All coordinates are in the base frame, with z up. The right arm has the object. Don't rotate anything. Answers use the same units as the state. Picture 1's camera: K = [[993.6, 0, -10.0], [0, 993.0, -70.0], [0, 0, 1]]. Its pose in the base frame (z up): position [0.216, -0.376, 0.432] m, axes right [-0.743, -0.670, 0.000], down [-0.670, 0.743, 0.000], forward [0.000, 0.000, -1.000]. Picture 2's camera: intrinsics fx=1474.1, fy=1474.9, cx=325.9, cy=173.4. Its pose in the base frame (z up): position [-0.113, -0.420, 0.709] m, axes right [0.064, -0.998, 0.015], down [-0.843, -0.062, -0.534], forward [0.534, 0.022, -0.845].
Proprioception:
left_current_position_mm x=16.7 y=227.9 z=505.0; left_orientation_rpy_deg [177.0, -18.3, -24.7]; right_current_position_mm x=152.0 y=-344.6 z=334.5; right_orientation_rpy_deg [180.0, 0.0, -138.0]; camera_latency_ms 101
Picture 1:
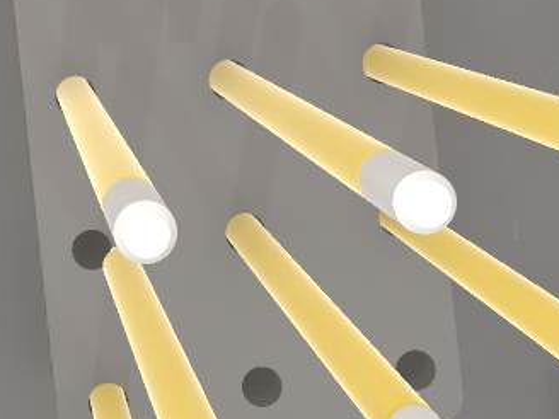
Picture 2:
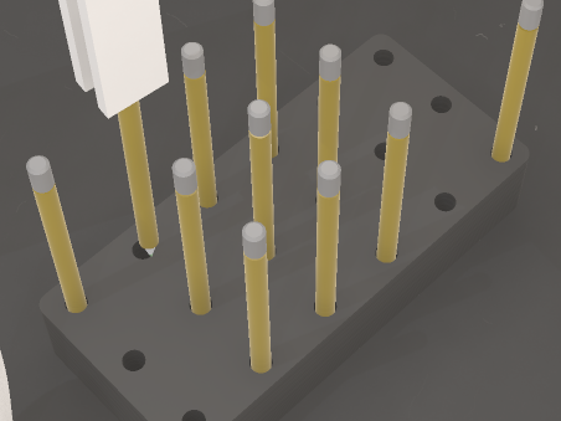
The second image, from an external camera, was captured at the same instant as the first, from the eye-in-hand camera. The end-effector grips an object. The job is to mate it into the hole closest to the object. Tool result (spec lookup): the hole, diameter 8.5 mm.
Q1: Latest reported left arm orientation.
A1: [177.0, -18.3, -24.7]
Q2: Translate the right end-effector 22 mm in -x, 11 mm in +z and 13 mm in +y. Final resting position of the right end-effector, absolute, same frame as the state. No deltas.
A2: x=130.0 y=-331.6 z=345.5
